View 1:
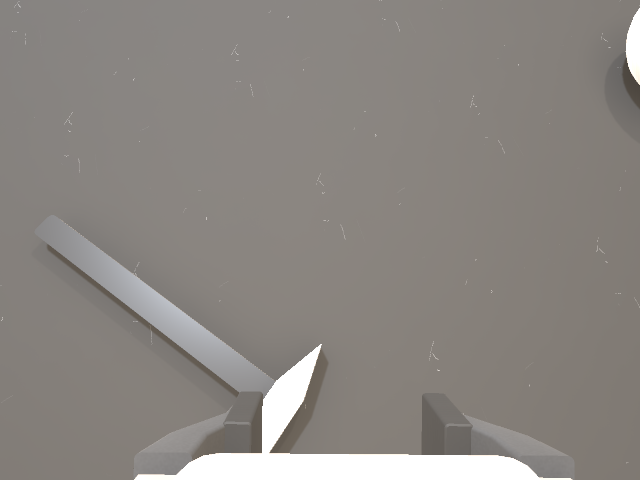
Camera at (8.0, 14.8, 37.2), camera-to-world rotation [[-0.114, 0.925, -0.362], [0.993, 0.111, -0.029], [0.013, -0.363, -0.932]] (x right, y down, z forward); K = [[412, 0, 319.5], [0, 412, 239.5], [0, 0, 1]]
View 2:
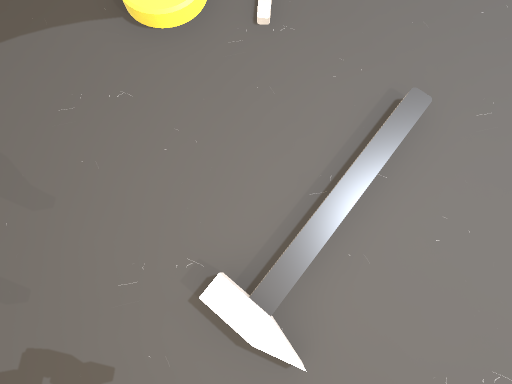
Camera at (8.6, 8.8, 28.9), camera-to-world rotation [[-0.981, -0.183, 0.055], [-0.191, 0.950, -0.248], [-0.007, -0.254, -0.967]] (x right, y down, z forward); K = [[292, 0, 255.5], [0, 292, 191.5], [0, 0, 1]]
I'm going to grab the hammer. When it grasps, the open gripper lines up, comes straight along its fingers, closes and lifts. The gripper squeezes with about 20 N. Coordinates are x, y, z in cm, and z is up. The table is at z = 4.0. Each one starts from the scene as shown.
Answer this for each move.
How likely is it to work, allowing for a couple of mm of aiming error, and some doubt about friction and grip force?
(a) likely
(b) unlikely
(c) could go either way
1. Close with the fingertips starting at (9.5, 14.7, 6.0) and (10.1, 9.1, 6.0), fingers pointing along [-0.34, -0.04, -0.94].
c
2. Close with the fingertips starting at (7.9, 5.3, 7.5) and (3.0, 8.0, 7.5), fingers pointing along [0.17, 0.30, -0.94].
b
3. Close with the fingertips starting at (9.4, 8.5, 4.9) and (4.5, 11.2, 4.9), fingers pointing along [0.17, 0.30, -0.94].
a
